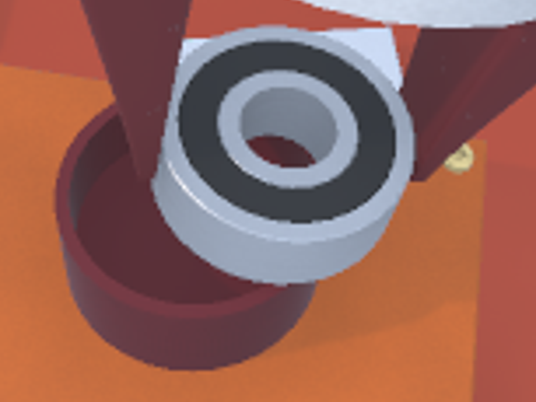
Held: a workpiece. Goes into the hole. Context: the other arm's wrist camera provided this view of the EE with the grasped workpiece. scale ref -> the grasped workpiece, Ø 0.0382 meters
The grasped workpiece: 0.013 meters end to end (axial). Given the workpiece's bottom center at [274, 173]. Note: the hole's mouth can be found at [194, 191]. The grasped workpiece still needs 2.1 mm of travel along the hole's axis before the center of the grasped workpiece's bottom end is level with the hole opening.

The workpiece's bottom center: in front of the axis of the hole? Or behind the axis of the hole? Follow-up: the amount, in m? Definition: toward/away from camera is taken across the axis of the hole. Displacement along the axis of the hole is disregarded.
0.0029 m behind
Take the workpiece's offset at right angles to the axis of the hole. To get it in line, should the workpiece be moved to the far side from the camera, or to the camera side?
To the camera side, 2.9 mm.
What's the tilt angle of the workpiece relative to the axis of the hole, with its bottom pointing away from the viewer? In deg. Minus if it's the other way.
-1
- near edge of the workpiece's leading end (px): [269, 283]
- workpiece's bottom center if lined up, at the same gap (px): [194, 184]
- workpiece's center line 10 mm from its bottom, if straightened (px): [278, 137]
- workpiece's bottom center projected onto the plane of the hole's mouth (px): [273, 180]
